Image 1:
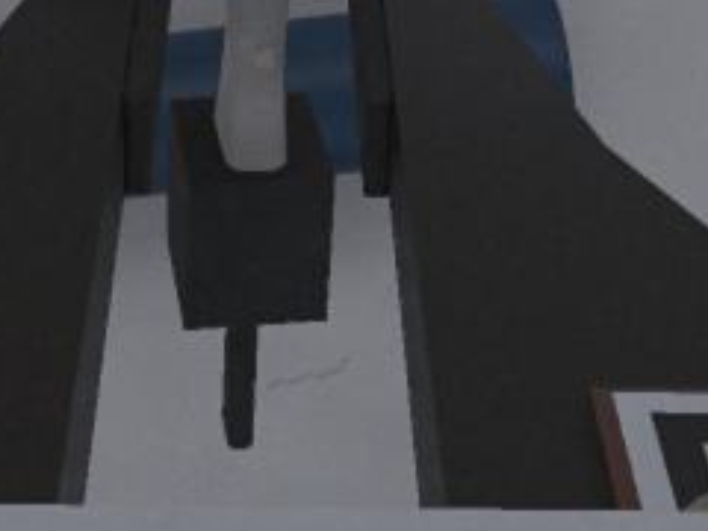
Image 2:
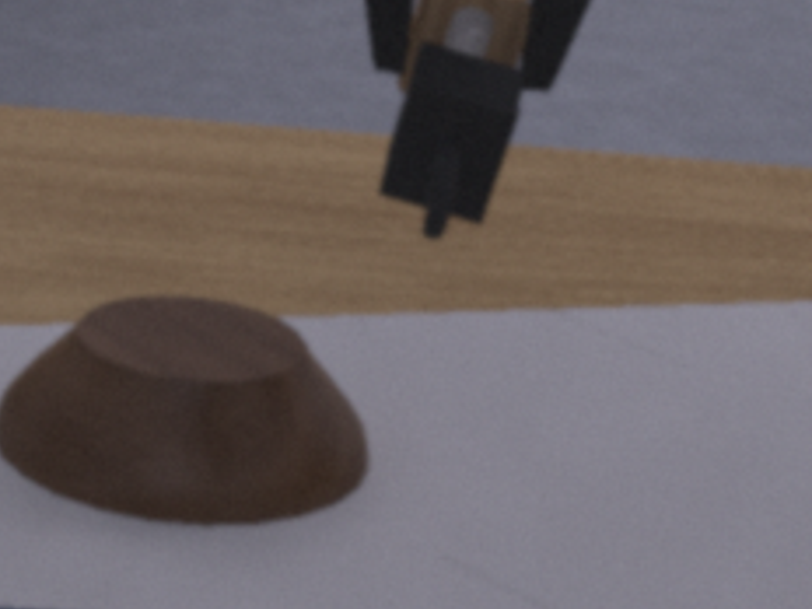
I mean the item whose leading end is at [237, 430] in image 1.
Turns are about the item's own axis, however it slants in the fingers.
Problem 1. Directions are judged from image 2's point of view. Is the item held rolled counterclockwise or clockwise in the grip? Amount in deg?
9.3° clockwise
